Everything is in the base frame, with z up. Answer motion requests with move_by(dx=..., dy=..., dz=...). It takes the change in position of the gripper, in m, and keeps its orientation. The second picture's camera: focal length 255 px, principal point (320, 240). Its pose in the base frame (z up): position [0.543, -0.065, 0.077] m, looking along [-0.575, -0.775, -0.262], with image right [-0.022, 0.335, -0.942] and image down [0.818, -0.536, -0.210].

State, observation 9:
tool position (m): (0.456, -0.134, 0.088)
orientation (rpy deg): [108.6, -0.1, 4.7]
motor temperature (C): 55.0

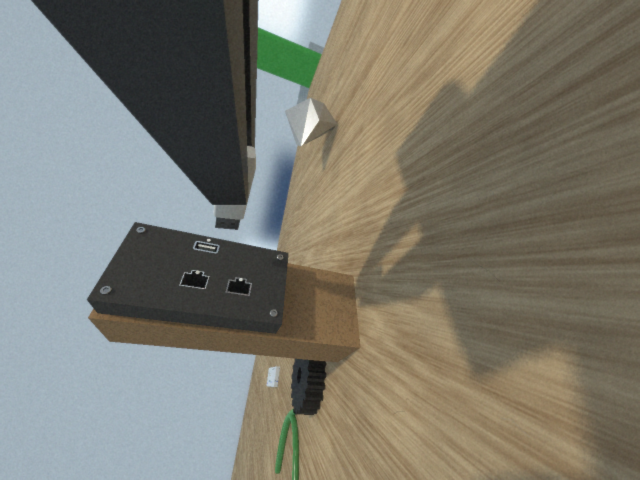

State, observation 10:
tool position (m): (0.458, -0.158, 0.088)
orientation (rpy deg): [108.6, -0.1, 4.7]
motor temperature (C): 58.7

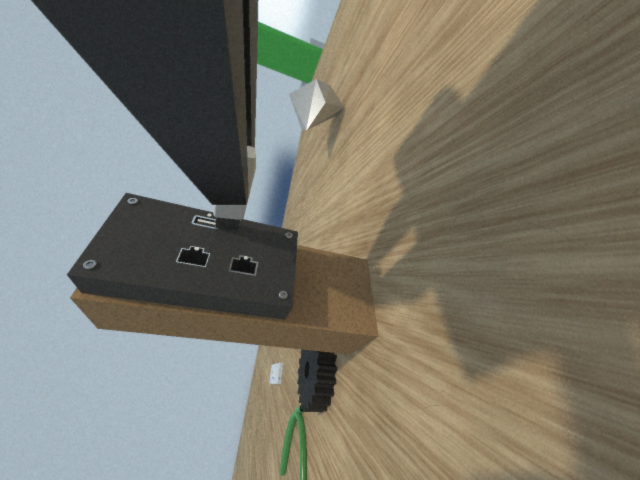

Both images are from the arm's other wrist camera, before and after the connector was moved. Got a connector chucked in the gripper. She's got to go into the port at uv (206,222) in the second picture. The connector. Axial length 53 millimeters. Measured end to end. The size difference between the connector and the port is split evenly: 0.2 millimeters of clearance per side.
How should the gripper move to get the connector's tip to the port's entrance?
move_by(dx=0.000, dy=0.000, dz=0.010)

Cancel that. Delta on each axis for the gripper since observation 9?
(0.002, -0.024, 0.000)
